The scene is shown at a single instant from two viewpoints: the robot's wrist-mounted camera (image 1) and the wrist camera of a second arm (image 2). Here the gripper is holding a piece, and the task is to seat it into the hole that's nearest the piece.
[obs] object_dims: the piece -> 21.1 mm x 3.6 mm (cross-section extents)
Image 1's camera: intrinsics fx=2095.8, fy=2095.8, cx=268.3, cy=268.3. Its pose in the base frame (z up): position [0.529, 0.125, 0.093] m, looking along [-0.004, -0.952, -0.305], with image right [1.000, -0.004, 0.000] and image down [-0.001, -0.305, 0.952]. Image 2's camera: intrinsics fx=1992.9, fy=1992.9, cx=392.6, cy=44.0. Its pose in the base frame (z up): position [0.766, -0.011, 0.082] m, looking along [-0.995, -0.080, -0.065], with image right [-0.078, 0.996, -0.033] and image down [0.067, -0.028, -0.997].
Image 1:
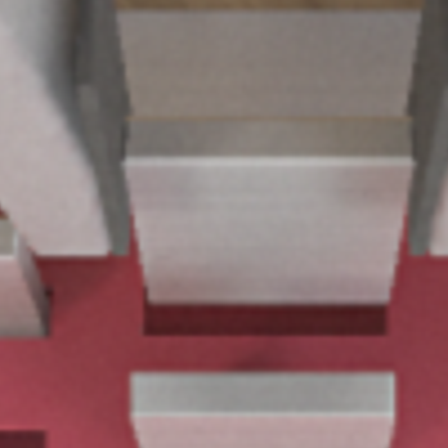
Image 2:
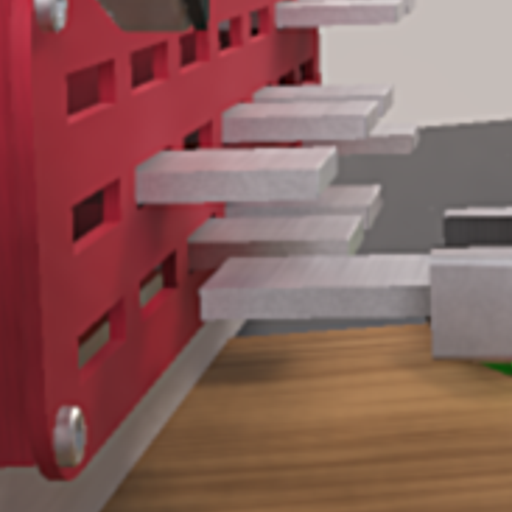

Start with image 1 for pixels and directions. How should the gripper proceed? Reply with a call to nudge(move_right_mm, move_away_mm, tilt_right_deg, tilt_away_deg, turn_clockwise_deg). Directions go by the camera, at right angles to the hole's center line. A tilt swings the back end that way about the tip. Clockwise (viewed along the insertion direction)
nudge(-0.4, -0.4, 0, 0, 0)
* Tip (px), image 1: [268, 283]
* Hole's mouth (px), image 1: [265, 310]
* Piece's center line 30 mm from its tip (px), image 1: [268, 164]
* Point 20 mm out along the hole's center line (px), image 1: [263, 241]
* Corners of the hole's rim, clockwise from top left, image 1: [143, 284], [387, 283], [388, 336], [142, 337]
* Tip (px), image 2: [214, 287]
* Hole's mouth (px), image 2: [159, 284]
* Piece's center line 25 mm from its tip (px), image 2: [419, 284]
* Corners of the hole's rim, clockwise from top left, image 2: [139, 281], [175, 248], [177, 287], [141, 324]
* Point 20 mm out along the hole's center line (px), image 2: [321, 281]
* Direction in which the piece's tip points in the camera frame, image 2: [-1.00, 0.03, 0.08]
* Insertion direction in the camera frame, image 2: [-1.00, 0.03, 0.08]
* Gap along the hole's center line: 6.9 mm
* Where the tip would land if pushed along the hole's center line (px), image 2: [158, 288]
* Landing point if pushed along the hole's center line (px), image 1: [269, 306]
